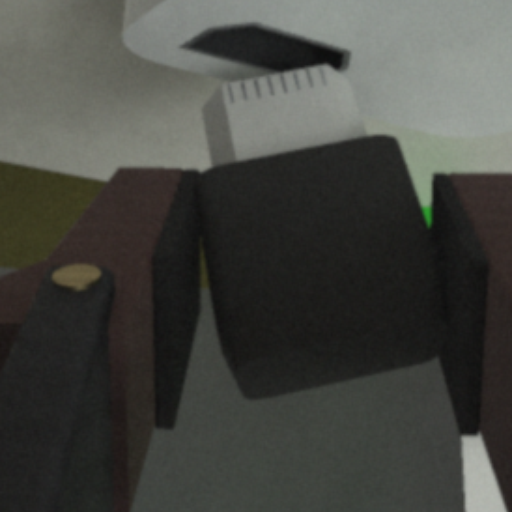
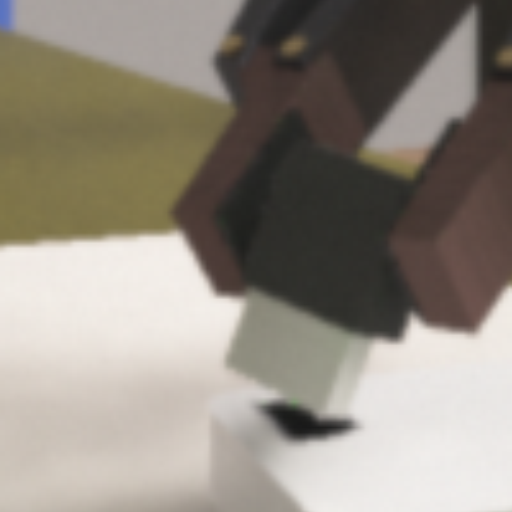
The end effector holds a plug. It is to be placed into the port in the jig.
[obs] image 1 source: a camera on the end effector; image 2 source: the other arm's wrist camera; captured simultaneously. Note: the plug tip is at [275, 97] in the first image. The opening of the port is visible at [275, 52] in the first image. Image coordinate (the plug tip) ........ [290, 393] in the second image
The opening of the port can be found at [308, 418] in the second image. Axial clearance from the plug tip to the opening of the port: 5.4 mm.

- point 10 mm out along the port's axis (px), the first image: [274, 116]
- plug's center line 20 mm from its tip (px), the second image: [329, 282]
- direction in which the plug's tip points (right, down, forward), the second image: [-0.34, 0.94, -0.06]
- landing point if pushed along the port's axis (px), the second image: [291, 425]
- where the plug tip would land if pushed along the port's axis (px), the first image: [276, 64]
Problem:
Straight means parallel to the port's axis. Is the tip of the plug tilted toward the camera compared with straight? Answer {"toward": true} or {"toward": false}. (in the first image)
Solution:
{"toward": false}
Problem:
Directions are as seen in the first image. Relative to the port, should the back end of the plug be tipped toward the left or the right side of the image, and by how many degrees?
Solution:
Toward the left side, 13 degrees
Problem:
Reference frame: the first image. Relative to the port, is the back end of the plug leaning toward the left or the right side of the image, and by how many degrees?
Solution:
Toward the right side, 13 degrees
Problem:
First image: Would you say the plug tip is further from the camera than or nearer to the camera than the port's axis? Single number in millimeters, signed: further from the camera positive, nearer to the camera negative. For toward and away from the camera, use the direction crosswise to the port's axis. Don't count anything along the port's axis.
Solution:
4.8
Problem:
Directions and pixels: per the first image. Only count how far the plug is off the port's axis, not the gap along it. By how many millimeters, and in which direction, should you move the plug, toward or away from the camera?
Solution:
4.8 mm toward the camera
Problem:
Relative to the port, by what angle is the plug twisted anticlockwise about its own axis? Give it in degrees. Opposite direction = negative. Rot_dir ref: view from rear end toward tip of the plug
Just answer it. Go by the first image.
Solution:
36
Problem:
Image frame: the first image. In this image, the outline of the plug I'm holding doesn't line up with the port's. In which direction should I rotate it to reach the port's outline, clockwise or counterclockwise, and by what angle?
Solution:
Clockwise, 36°.
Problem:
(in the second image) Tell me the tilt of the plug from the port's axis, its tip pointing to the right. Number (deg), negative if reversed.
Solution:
-21
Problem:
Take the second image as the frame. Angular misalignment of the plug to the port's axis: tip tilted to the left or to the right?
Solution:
left
